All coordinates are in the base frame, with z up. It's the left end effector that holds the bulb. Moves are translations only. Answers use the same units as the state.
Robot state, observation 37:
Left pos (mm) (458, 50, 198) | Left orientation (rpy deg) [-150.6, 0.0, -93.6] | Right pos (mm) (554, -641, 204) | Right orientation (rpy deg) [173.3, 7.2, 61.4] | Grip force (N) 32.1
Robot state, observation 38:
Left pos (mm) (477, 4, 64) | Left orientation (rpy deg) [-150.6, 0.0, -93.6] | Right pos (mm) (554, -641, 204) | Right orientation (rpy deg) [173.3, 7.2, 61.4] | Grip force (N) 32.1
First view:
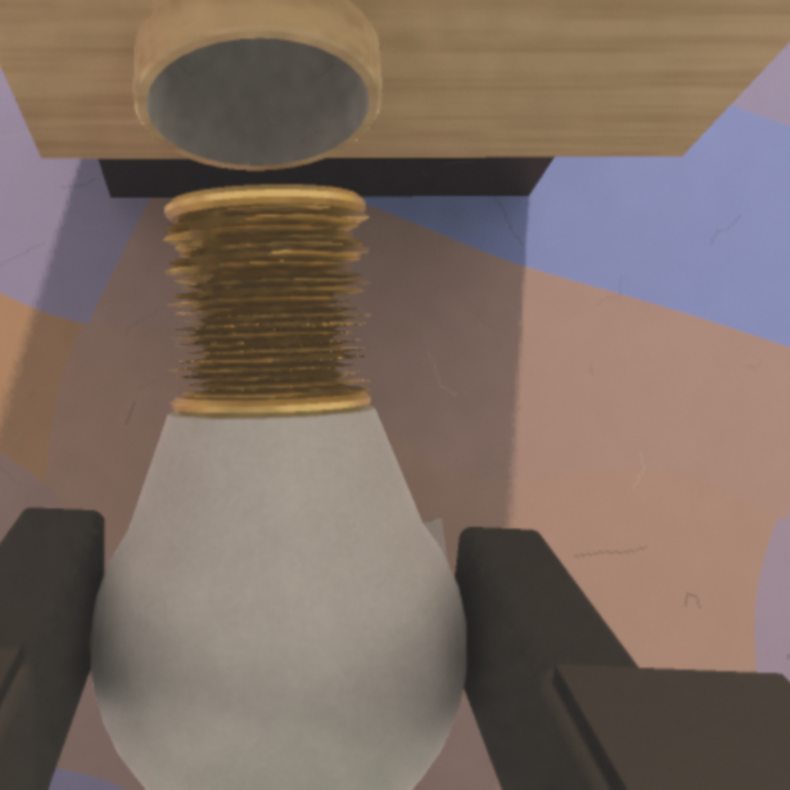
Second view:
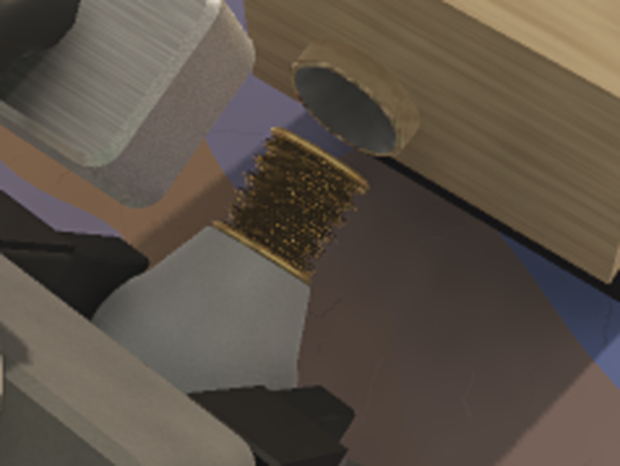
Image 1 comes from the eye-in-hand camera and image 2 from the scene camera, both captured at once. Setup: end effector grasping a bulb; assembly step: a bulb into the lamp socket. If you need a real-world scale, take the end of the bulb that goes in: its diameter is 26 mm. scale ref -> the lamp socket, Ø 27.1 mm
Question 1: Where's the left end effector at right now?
(477, 4, 64)
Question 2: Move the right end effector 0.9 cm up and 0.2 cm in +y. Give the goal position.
(554, -639, 213)
